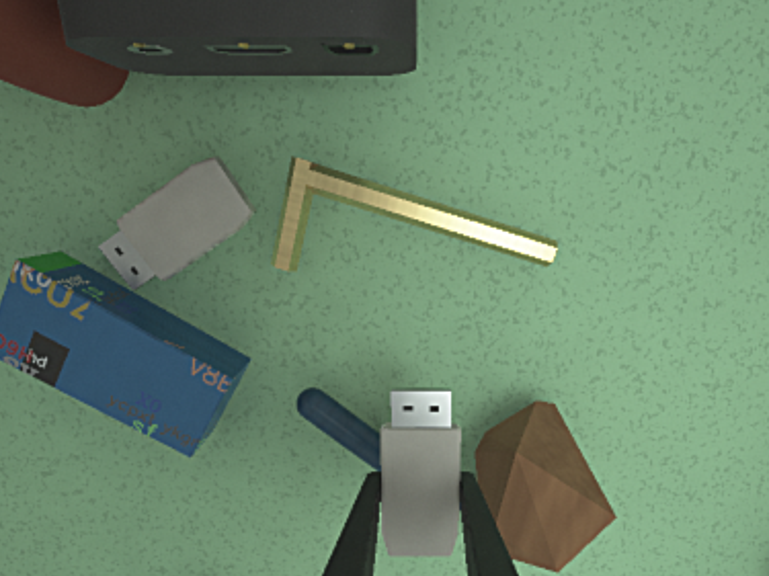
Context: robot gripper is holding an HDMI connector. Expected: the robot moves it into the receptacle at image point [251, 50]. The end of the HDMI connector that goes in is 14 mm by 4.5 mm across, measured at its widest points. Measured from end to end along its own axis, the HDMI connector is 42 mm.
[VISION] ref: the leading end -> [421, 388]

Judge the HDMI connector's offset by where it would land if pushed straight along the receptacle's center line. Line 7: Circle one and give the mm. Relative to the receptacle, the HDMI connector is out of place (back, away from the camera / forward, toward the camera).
Forward, toward the camera, 12.0 mm
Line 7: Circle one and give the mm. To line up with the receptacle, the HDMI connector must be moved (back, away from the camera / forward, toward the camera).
Back, away from the camera, 12.0 mm
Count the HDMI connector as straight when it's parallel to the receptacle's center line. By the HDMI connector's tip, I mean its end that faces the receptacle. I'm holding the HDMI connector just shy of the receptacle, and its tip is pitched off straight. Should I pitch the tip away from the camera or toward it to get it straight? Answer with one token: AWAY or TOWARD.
TOWARD
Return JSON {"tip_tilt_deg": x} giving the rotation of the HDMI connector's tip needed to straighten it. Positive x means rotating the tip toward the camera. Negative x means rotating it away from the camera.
{"tip_tilt_deg": 9}
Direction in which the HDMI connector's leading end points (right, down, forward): [0.01, -0.97, -0.23]
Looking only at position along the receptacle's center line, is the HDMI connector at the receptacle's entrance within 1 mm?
No
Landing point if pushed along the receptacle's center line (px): [421, 41]
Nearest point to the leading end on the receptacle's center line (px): [282, 378]
